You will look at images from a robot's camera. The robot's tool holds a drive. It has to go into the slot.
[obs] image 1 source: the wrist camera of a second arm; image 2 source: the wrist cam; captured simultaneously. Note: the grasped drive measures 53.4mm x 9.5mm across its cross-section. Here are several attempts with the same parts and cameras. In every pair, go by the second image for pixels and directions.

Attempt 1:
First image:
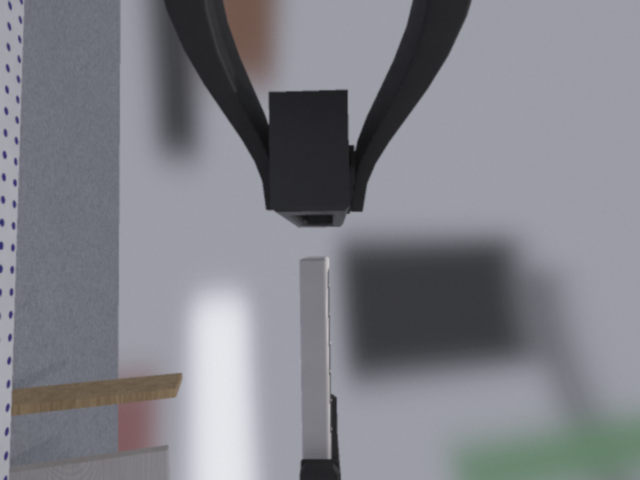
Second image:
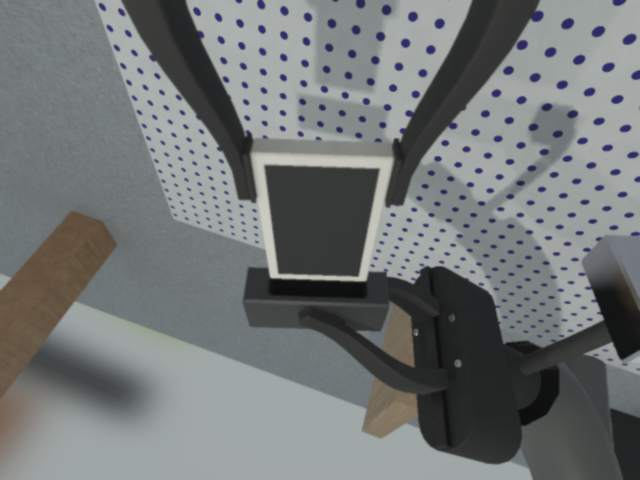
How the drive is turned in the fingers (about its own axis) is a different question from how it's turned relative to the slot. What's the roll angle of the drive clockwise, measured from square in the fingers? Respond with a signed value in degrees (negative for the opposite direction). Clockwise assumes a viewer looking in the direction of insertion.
0
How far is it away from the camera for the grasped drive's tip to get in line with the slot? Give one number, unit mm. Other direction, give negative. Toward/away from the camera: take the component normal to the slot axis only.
0.0

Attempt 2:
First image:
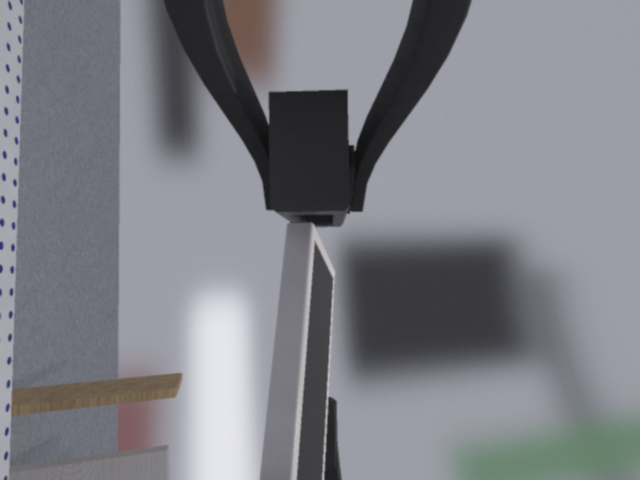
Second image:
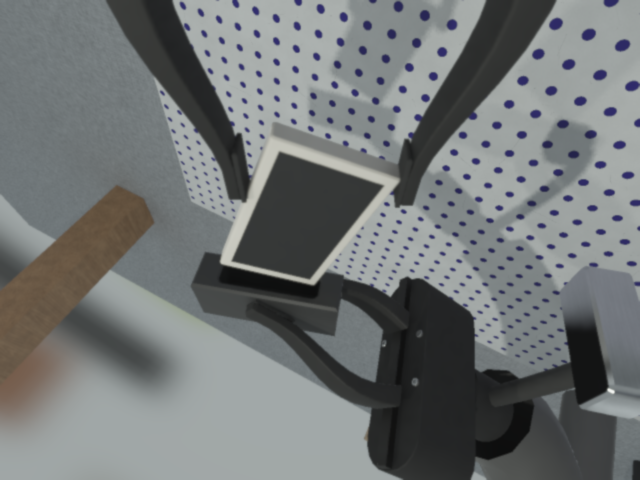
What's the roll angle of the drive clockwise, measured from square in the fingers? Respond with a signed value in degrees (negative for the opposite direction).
0
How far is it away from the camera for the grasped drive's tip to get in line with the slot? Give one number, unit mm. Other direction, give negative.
-0.3

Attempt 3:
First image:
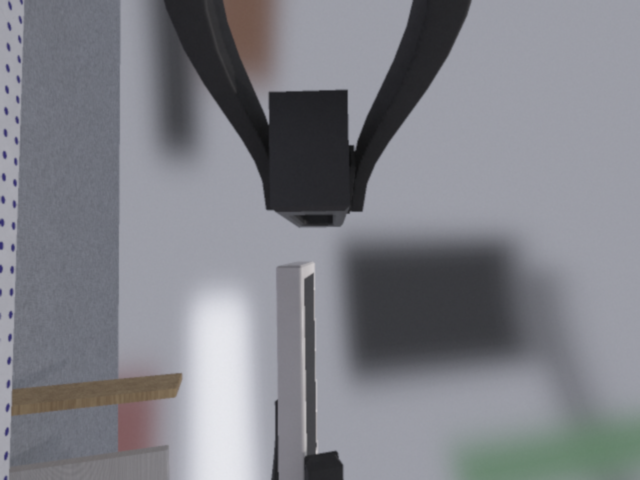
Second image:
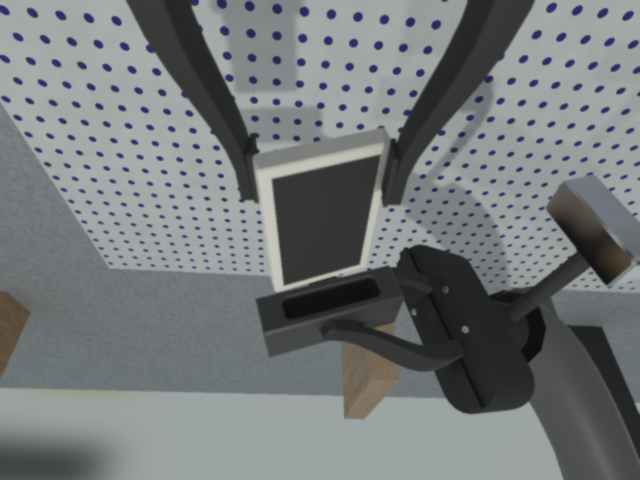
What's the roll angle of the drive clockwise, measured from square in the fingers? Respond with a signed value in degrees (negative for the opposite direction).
-20
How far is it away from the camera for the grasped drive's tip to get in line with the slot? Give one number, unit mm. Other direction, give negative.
-5.5
